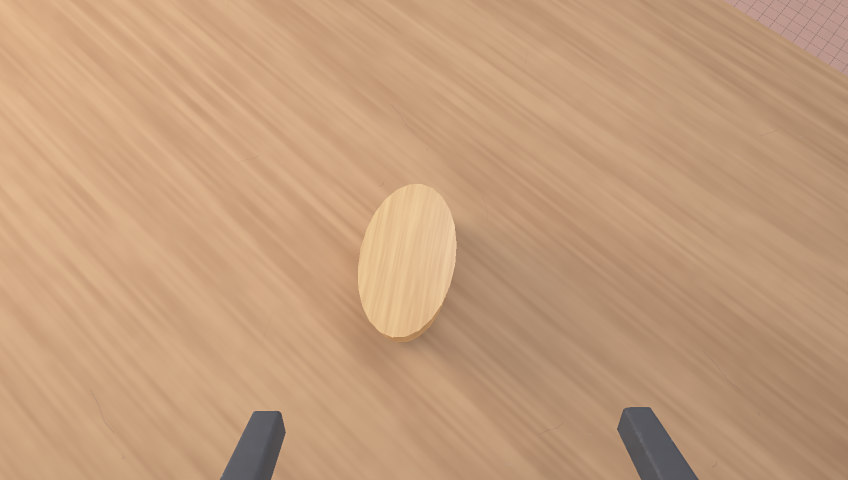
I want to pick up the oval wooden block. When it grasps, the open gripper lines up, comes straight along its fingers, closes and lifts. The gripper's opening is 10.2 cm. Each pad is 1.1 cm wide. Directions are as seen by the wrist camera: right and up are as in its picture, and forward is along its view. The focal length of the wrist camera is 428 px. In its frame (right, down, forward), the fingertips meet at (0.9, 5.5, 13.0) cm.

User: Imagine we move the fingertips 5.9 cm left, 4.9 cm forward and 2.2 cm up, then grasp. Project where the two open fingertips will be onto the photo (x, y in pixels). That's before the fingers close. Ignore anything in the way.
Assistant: (180, 319) and (425, 317)

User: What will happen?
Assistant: A finger hits the oval wooden block on the way in.

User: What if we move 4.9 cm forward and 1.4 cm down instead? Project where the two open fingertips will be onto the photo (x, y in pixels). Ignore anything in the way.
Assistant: (322, 406) and (566, 403)

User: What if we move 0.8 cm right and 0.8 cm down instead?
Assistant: (311, 450) and (647, 447)

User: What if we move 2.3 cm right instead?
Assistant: (360, 422) and (696, 419)

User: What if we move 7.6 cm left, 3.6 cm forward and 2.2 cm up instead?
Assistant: (118, 325) and (383, 323)

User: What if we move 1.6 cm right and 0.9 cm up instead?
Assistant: (337, 393) and (673, 390)
